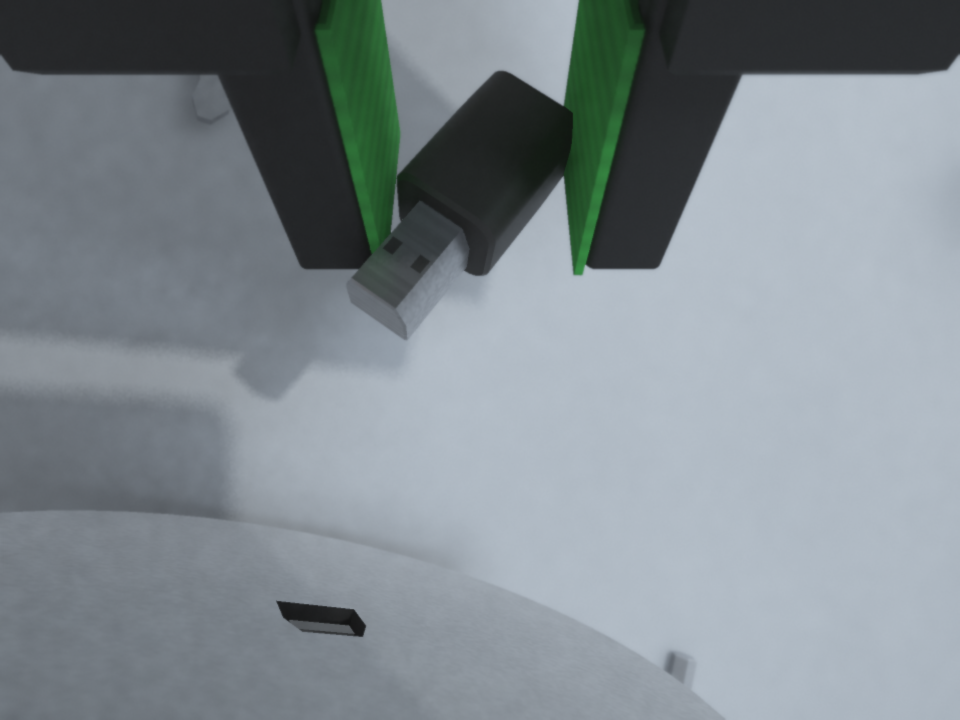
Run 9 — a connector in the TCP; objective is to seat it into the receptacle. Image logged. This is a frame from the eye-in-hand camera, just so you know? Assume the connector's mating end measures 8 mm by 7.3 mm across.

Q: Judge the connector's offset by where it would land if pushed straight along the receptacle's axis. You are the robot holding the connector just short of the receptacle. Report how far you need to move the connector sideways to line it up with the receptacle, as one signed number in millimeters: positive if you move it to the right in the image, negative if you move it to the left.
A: +3.8 mm
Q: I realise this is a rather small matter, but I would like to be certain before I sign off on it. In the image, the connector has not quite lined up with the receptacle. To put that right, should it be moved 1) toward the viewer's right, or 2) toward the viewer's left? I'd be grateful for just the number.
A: 1
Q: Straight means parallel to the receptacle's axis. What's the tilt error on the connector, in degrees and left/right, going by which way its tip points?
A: 22.4° left
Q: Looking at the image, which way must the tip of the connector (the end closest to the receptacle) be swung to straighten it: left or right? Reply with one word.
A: right
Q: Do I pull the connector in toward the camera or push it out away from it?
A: Push it out away from the camera, 2.1 mm.
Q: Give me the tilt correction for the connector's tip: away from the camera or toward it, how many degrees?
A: Away from the camera, 6.5°
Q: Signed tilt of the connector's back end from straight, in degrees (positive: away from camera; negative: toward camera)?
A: +6.5°
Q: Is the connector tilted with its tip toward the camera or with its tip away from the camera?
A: It's tilted 6.5° with its tip toward the camera.
